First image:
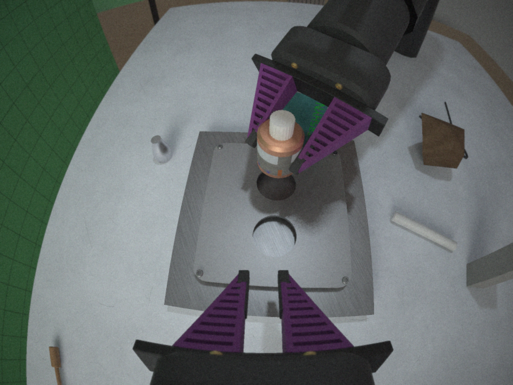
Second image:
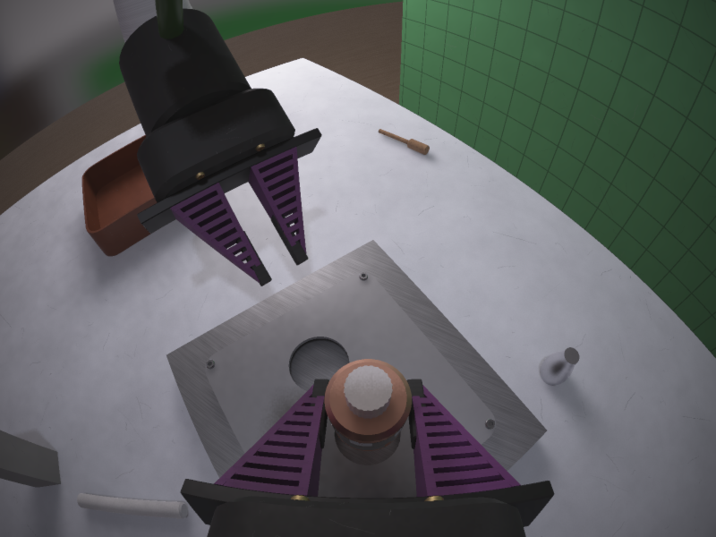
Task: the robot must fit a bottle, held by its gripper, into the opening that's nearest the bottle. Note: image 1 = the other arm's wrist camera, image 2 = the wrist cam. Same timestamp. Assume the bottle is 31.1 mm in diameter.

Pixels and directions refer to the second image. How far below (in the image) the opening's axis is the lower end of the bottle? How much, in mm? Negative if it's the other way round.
-1.8

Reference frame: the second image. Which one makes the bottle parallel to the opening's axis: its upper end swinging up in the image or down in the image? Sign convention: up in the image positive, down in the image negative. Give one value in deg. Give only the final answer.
0

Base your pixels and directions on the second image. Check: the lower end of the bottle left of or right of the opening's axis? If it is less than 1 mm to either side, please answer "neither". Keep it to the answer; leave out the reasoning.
neither

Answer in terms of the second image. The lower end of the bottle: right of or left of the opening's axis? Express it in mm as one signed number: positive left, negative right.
-0.1

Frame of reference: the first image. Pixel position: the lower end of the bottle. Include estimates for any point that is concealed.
(277, 162)

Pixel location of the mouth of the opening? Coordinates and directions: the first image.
(276, 182)

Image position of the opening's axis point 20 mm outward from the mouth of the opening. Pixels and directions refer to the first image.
(278, 170)

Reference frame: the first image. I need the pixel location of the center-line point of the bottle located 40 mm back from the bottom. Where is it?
(281, 125)

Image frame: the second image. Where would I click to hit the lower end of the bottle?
(368, 417)

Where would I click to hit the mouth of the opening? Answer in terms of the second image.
(367, 433)

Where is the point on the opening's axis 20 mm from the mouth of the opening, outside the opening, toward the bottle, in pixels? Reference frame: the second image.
(367, 426)

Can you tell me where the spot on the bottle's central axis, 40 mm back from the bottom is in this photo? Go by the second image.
(368, 392)

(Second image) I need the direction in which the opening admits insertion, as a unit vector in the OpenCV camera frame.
[0.02, 0.59, 0.81]

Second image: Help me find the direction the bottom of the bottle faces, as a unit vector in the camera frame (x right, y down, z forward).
[0.02, 0.59, 0.81]

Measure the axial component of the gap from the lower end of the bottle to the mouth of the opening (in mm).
32.5 mm

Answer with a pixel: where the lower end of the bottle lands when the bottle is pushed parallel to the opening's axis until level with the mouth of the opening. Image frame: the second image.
(367, 429)

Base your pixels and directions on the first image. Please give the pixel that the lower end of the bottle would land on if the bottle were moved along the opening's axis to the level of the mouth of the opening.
(275, 184)

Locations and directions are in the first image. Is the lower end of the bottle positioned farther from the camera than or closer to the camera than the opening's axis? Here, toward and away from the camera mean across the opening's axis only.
closer

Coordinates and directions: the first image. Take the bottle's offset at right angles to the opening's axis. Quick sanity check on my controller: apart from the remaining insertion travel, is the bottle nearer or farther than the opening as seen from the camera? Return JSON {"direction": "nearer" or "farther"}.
{"direction": "nearer"}

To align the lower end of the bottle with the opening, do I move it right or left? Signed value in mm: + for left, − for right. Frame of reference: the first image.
-1.0

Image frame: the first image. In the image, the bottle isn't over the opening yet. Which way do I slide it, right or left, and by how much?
Right, 1.0 mm
